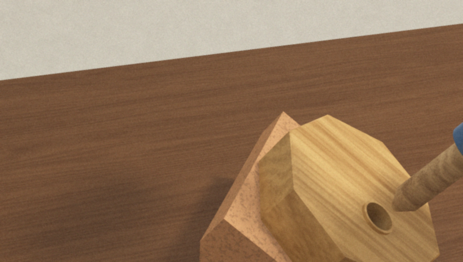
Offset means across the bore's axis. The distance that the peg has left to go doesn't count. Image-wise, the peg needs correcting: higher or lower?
Higher
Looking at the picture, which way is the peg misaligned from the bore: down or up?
Down
